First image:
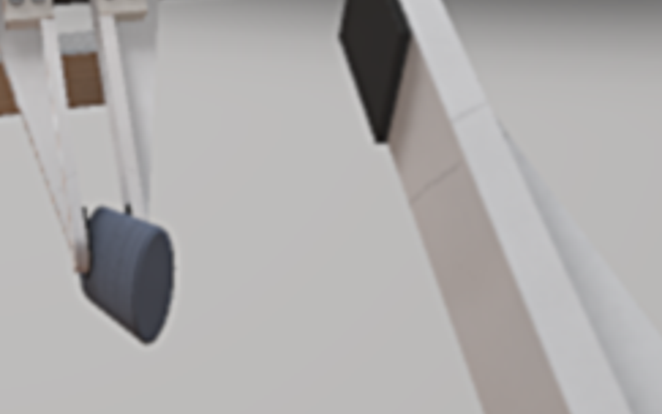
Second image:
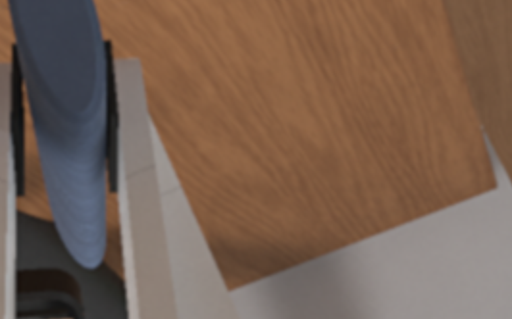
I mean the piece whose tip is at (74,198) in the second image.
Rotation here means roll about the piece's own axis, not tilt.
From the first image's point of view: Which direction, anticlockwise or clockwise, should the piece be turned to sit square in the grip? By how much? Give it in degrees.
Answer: anticlockwise, 12°
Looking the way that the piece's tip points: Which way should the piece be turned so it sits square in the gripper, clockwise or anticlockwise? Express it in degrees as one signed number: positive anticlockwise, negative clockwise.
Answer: -12
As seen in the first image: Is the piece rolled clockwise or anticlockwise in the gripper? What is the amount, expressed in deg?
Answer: clockwise, 12°
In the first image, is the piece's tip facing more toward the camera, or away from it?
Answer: toward
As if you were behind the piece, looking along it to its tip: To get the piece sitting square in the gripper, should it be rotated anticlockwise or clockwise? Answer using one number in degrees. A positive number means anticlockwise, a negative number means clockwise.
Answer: -12
